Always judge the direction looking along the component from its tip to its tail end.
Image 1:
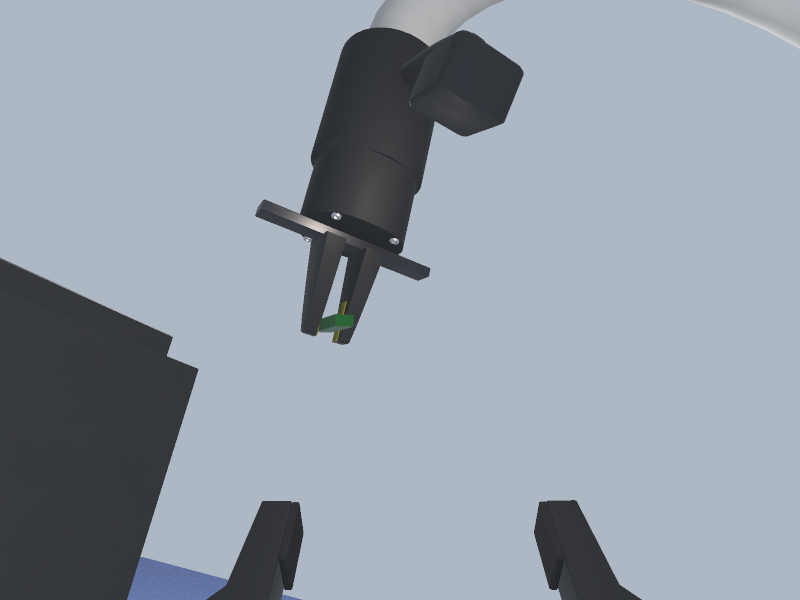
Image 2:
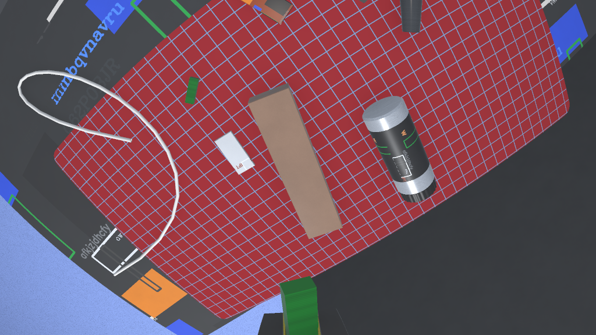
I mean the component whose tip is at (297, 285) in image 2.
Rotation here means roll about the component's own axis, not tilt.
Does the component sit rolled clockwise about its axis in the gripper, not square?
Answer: No

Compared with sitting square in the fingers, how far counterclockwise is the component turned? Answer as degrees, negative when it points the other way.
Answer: 15
